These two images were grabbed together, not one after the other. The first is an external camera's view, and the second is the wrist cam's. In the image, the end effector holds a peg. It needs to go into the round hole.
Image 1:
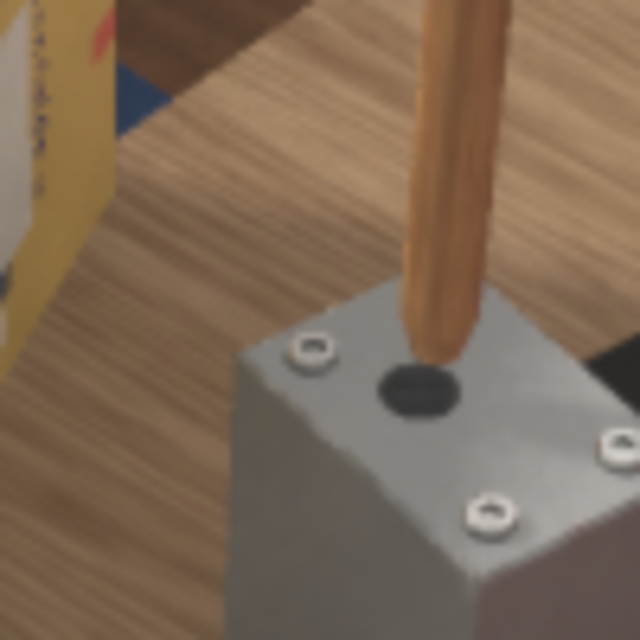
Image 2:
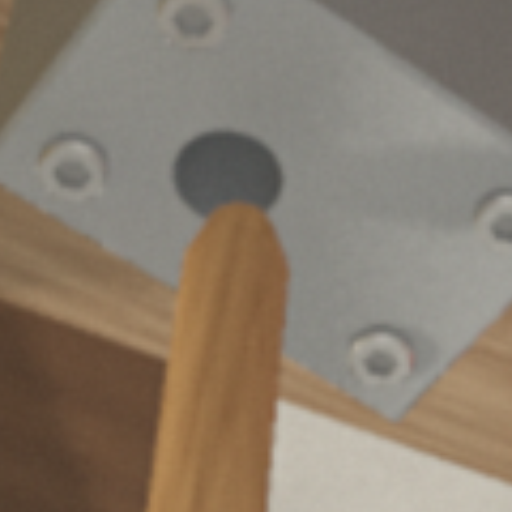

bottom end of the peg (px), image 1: (436, 347)
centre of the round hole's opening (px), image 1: (419, 391)
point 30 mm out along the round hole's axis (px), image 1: (442, 145)
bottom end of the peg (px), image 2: (240, 232)
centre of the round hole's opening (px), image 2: (227, 177)
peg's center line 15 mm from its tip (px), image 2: (225, 358)
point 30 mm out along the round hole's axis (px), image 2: (196, 432)
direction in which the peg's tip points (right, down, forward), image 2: [0.00, -0.72, 0.69]
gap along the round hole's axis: 6.3 mm
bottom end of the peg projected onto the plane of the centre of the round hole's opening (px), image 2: (245, 183)
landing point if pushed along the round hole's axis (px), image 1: (431, 397)
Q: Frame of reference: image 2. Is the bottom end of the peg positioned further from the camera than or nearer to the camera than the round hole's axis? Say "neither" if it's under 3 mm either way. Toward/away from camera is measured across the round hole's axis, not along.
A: neither
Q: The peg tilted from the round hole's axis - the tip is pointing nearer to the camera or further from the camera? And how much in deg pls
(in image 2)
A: 0.0°
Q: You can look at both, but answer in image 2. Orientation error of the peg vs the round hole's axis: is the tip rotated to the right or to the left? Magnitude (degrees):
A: 0.0°
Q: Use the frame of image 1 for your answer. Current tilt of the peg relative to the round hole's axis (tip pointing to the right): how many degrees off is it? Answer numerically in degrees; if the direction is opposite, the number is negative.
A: 0.0
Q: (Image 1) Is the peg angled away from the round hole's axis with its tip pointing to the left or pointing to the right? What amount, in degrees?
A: 0.0°
